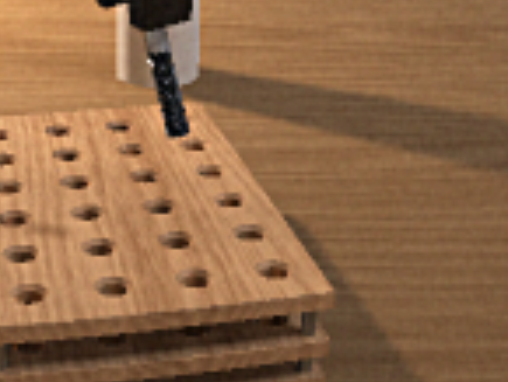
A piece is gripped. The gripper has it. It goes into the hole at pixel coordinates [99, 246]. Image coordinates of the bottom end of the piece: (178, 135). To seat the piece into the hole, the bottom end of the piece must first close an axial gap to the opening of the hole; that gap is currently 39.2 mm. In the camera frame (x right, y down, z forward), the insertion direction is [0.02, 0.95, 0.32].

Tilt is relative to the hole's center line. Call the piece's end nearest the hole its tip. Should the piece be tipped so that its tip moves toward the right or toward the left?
Its tip should move toward the left.
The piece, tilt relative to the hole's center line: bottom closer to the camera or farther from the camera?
closer
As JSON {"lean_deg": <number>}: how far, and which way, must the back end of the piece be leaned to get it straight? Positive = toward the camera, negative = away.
{"lean_deg": 11}
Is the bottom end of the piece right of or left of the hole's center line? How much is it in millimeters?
right, 25 mm
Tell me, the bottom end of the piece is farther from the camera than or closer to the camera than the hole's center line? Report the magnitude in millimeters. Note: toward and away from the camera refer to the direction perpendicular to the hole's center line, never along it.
Hard to tell from this view: probably between 4 mm closer and 7 mm farther. A closer look or another angle would help.
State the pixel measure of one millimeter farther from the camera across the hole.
1.5
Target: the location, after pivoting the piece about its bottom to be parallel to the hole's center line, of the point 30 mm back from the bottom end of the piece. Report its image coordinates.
(180, 42)
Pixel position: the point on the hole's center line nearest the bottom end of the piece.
(97, 135)
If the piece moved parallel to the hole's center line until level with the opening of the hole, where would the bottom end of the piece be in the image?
(176, 247)
